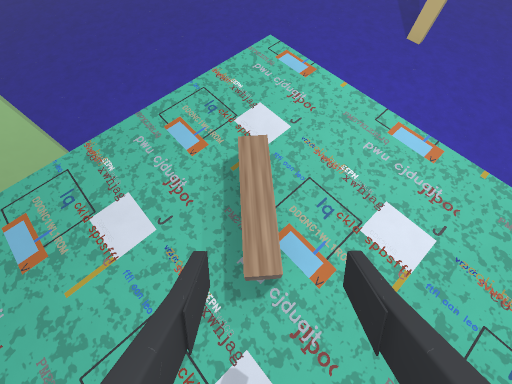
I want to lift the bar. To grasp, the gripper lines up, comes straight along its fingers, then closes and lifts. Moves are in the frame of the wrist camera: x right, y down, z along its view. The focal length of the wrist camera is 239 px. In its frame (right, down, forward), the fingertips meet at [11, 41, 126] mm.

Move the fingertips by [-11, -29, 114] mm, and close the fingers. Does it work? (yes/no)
yes
